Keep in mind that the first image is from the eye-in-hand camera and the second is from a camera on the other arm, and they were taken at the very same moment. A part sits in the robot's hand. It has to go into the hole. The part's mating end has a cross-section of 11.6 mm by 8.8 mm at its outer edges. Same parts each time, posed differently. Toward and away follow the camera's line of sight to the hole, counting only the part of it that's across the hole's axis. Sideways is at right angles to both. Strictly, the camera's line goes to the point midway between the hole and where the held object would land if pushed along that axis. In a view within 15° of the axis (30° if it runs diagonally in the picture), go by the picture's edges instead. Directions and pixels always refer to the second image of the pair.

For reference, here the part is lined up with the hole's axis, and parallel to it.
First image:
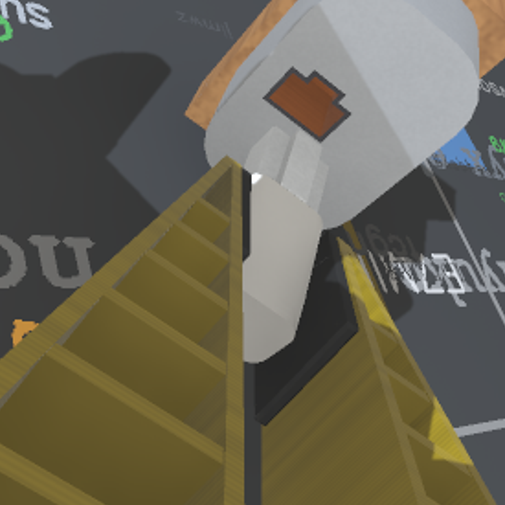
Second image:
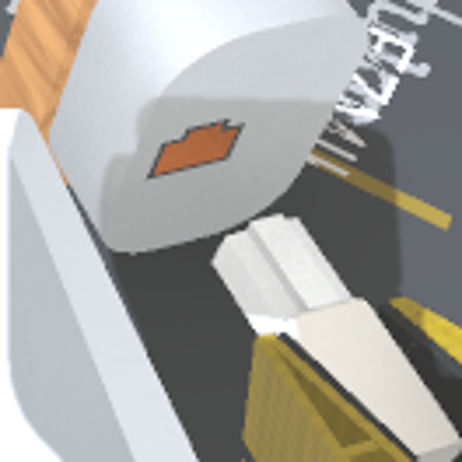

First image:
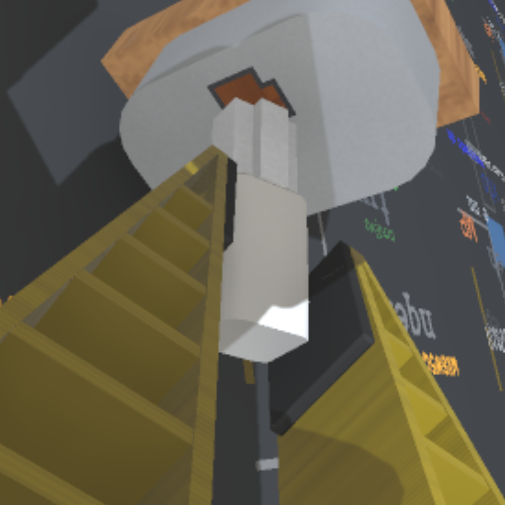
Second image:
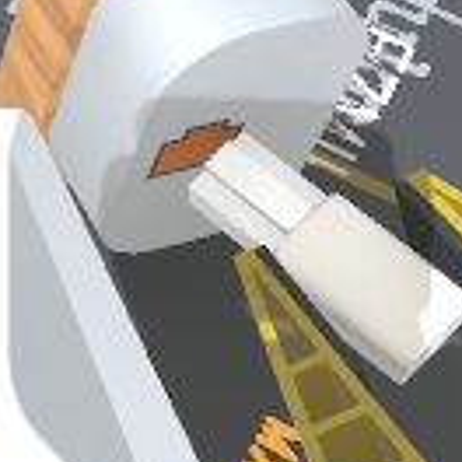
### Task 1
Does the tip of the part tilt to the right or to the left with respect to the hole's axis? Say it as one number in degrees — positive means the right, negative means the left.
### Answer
-18

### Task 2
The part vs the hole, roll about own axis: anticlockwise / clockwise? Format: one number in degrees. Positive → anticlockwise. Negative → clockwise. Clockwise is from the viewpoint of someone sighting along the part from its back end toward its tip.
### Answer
+22

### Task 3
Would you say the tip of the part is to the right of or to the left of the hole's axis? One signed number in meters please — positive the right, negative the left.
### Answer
+0.0011

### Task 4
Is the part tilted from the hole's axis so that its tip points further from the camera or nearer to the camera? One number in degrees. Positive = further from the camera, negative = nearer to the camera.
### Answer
-12

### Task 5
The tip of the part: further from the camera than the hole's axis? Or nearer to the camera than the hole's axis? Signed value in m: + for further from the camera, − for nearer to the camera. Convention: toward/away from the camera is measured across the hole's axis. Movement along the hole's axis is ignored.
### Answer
-0.0016
